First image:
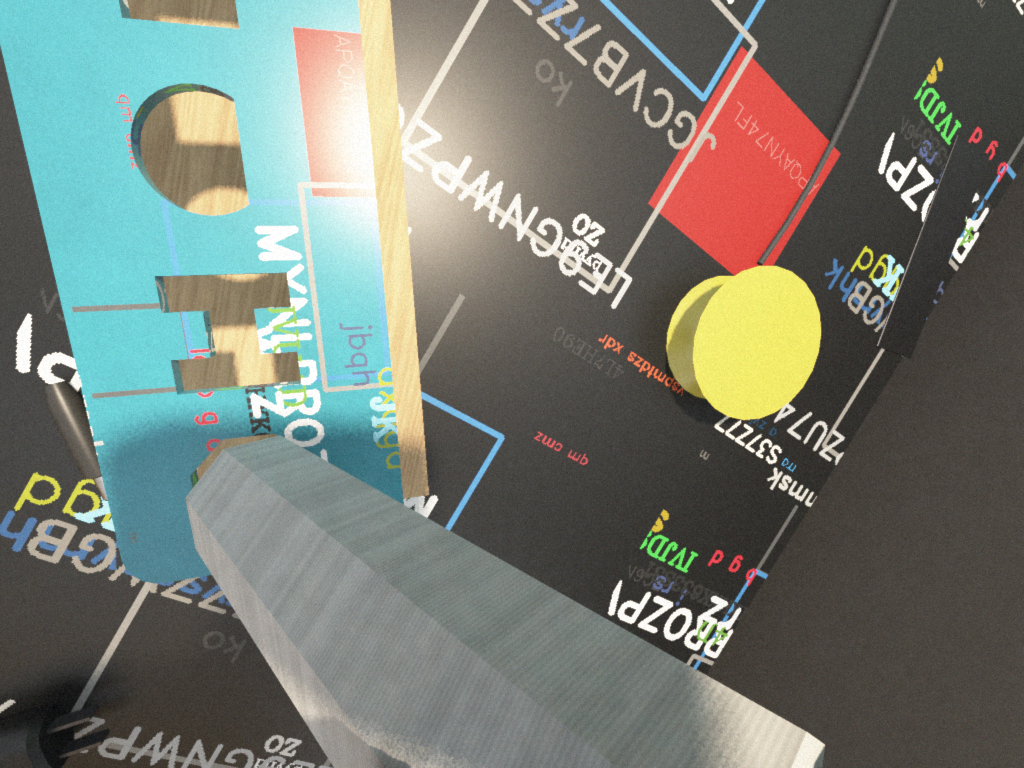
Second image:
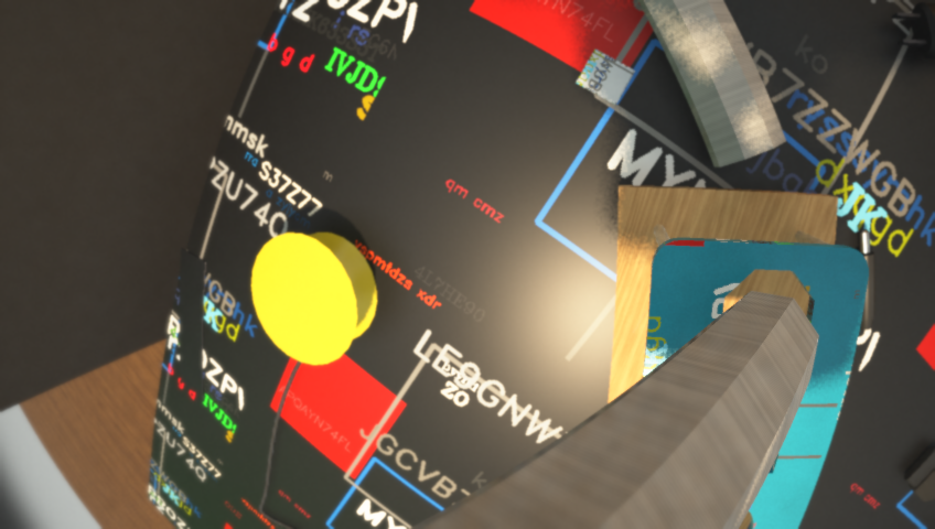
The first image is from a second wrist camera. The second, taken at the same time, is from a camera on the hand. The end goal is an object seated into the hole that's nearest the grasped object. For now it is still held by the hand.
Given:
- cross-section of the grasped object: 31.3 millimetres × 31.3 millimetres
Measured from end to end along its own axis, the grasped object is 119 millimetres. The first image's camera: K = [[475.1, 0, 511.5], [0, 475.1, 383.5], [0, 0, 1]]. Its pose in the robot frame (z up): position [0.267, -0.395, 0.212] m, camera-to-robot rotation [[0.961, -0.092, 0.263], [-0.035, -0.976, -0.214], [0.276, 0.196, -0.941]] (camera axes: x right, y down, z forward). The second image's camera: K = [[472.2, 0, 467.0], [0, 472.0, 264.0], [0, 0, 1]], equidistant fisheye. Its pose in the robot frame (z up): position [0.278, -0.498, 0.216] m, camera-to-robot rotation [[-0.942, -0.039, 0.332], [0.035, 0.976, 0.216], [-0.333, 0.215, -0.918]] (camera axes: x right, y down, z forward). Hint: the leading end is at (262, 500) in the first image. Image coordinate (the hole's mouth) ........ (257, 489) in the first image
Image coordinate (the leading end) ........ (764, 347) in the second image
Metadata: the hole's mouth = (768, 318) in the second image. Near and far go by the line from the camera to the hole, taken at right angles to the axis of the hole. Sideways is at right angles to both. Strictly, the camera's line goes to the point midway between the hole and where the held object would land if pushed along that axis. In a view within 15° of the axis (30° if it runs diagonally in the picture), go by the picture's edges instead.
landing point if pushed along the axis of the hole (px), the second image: (752, 328)
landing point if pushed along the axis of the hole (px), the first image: (275, 476)
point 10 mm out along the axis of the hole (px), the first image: (248, 504)
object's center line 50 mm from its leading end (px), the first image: (355, 583)
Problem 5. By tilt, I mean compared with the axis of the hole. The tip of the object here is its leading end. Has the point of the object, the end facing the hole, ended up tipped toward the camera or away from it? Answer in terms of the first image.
Away from it
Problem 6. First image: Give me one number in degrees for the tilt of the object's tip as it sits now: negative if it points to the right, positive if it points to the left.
+24°
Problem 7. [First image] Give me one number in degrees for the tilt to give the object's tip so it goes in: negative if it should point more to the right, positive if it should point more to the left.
-24°
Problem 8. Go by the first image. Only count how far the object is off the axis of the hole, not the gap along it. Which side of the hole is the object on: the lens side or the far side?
the lens side
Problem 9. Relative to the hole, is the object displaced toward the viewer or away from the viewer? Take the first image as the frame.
Toward the viewer
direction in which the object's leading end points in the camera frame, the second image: [0.74, -0.17, 0.65]
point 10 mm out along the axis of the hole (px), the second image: (776, 329)
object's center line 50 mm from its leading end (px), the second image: (705, 425)
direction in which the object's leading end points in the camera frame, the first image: [-0.70, -0.13, 0.70]
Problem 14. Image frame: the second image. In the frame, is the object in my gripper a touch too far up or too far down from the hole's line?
down
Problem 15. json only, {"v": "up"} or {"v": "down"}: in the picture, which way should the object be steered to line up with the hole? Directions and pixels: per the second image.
{"v": "up"}
